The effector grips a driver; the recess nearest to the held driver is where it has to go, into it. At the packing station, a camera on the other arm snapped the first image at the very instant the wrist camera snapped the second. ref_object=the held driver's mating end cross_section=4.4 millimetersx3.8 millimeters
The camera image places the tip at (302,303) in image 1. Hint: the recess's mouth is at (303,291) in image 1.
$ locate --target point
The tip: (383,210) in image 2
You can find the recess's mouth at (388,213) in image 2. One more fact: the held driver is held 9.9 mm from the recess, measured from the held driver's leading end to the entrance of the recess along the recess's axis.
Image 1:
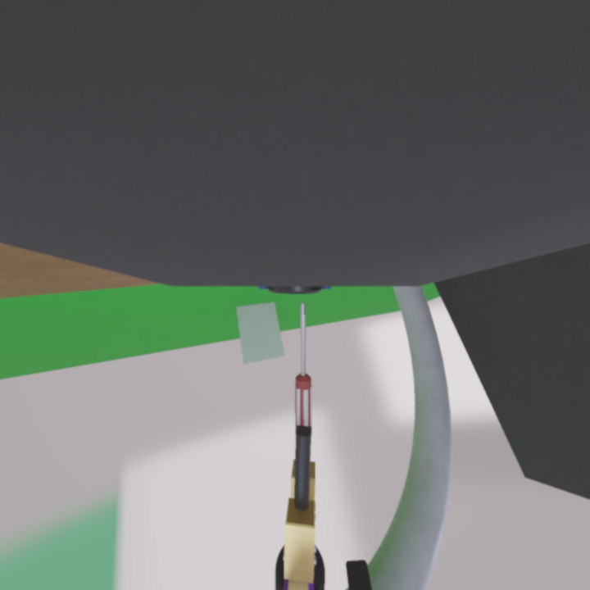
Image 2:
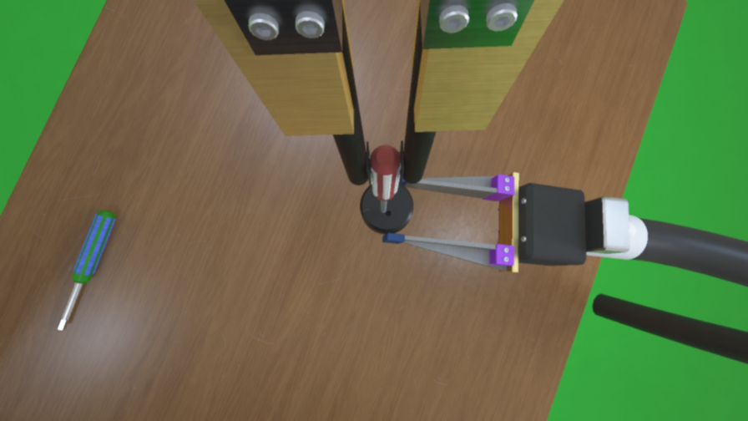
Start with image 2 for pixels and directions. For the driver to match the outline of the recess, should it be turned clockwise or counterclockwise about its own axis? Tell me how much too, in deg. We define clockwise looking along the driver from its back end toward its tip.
Hard to tell from this view: probably between 25° clockwise and 19° counterclockwise. I'd look again from closer, or from another side.
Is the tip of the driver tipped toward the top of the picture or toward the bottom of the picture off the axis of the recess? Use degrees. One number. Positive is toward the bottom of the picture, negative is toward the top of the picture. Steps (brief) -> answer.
Tip at (383,210)
50 mm back along its center line: (384,196)
If it were straight, that would be at (383,195)
The difference has a component of 1.0 px toward the bottom of the picture
At about 1.46 px/mm, that's 1.0 / 1.46 = 0.7 mm
Its back end leans asin(0.7 / 50) = 1° that way, so its tip points toward the top of the picture
Final answer: -1
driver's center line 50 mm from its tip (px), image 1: (303,359)
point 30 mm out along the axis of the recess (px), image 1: (303,327)
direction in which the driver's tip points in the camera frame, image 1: [-0.01, -1.00, -0.10]
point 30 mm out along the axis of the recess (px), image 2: (389,205)
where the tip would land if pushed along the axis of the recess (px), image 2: (383,212)
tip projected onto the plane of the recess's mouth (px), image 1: (303,291)
